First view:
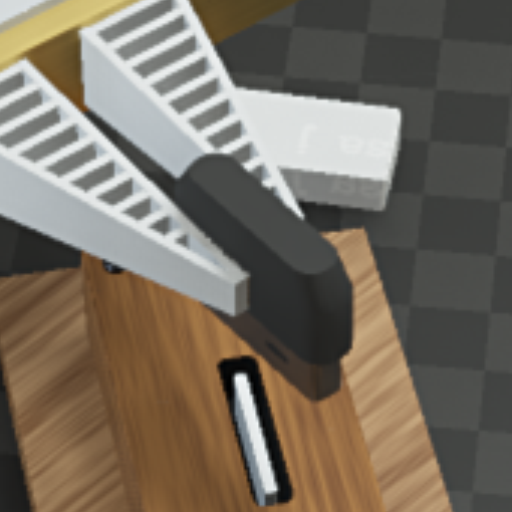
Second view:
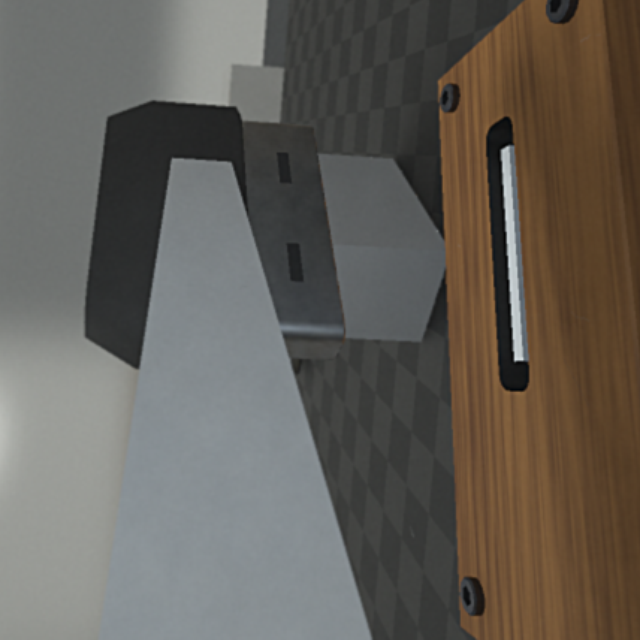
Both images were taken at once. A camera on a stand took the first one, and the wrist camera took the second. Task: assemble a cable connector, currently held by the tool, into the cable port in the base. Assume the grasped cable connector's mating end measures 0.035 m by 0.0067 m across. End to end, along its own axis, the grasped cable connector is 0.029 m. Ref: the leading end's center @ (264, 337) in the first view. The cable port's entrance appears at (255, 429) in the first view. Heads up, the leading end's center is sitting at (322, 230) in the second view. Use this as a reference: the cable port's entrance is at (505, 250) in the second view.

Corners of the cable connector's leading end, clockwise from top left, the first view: (184, 288), (215, 271), (345, 388), (314, 406)
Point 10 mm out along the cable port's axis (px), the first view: (254, 390)
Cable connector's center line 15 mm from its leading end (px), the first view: (263, 274)
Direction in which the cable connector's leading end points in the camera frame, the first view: [-0.05, 0.61, 0.79]
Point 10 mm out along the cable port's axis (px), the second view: (431, 245)
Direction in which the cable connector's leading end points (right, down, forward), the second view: [1.00, 0.06, 0.07]
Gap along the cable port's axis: 24.0 mm
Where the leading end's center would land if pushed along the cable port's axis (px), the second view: (499, 241)
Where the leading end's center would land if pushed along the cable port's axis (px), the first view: (265, 433)
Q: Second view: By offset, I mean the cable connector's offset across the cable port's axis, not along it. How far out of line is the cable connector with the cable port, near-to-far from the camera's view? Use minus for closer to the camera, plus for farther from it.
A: +1.7 mm
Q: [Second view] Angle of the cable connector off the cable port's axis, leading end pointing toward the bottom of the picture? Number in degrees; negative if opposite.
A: 0
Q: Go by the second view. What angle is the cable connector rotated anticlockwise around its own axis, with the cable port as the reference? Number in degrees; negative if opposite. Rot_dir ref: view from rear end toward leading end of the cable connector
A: 27
